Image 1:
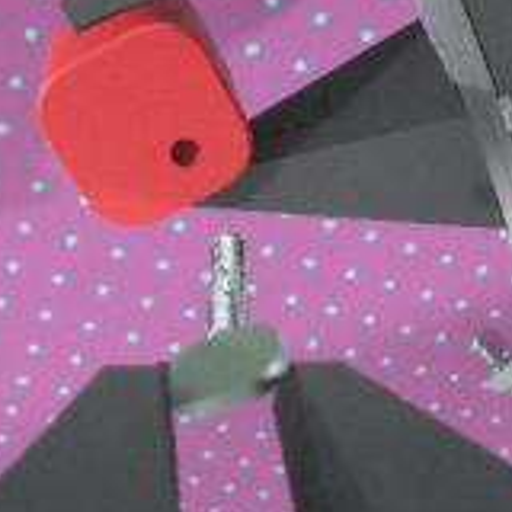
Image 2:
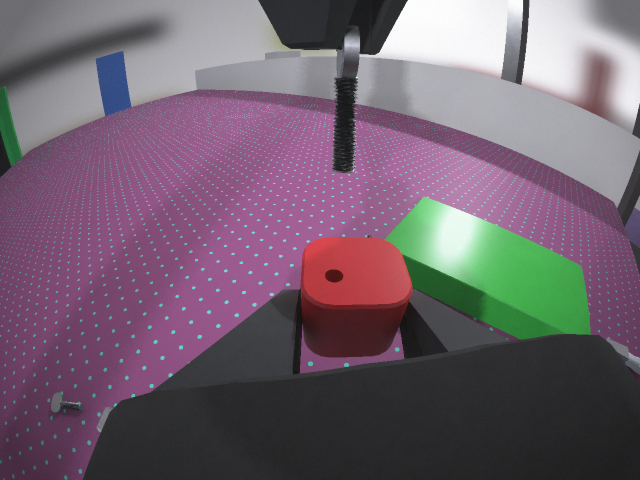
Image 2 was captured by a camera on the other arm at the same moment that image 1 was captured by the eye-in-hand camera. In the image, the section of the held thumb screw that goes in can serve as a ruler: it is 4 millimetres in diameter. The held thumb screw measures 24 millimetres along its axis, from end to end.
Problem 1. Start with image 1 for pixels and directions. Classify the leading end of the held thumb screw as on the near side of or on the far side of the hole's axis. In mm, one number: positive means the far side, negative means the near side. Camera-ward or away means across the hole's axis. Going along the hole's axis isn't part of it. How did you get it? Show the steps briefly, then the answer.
Image 1: tip at [230, 247], hole at [185, 153]
Image 2: tip at [343, 170], hole at [334, 275]
Let g be the gap along the axis, d the offset away from image 1's camera, and s the offset to the right in image 1
s ≈ 3.1 mm
In image 1 it looks 11.0 mm out along the axis: 0.43 g + 0.9 d - 0.03 s = 11.0
In image 2 it looks 17.5 mm out along the axis: 0.71 g + 0.15 d - 0.69 s = 17.5
Solving: g = 27.9 mm, d = -1.0 mm
Answer: -1.0
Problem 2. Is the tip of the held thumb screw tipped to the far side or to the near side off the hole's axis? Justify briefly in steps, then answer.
If it were straight, the held thumb screw would be seen about 32° from end-on
It's seen about 35° from end-on
Its tail end leans 35 - 32 = 3° to the far side, so its tip points to the near side
Answer: Near side
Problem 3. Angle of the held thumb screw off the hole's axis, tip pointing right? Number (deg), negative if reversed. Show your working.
Tip at [230, 247]
20 mm back along its center line: [225, 373]
If it were straight, that would be at [254, 361]
The difference has a component of 31.4 px left
At about 10.98 px/mm, that's 31.4 / 10.98 = 2.9 mm
Its tail end leans asin(2.9 / 20) = 8° that way, so its tip points right
Answer: +8
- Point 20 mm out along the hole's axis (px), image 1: [197, 224]
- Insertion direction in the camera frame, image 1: [-0.01, -0.46, 0.89]
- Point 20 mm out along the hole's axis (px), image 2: [338, 202]
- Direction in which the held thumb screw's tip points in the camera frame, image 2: [-0.01, 0.88, 0.48]
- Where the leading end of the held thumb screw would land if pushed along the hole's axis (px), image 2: [335, 285]
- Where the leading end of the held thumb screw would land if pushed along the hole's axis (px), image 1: [206, 141]
